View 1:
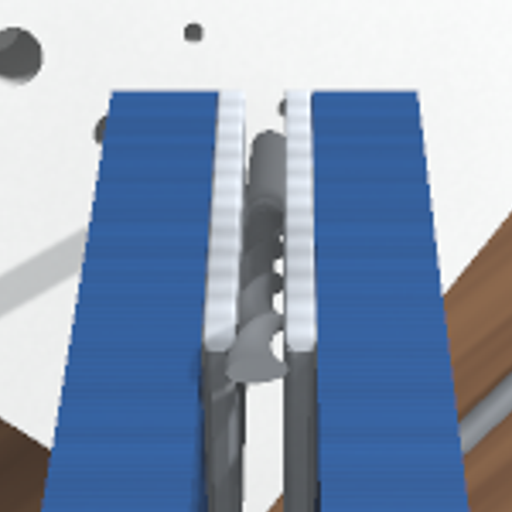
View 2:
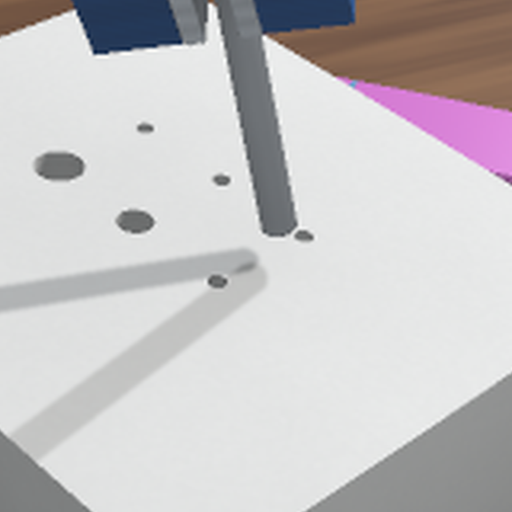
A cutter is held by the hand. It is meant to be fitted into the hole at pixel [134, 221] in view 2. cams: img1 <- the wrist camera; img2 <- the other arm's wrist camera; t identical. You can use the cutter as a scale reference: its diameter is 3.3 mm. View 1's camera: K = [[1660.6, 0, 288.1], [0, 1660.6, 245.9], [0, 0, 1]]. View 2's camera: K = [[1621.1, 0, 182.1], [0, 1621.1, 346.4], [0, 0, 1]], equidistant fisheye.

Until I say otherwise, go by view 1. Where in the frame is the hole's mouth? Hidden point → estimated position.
(114, 133)
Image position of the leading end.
(269, 148)
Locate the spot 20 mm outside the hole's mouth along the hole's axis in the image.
(162, 196)
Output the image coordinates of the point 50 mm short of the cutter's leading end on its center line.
(260, 314)
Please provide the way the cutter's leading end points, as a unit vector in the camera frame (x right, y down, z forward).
[0.00, -0.25, 0.97]
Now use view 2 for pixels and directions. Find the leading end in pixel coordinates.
(280, 229)
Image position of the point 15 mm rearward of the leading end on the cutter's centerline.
(251, 82)
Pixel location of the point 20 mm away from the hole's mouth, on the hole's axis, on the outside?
(149, 34)
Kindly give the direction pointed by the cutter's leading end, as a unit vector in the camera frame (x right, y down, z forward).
[0.19, 0.80, 0.57]
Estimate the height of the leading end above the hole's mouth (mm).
2.5 mm
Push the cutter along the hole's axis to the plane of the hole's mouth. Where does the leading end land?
(276, 251)
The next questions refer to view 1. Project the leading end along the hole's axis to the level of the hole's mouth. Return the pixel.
(262, 141)
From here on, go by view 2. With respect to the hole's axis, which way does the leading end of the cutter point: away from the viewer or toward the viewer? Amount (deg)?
toward, 4.5°
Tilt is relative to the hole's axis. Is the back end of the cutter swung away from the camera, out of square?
Yes
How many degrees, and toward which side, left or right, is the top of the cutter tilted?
16.1 degrees, left
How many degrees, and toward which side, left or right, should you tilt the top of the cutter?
16.1 degrees, right
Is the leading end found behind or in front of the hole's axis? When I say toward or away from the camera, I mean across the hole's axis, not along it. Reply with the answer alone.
in front
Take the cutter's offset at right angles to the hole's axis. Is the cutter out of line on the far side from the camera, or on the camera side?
On the camera side, 2.2 mm.
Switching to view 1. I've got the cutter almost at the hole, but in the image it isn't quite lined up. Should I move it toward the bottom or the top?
top
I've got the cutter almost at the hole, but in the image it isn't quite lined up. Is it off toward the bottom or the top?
bottom
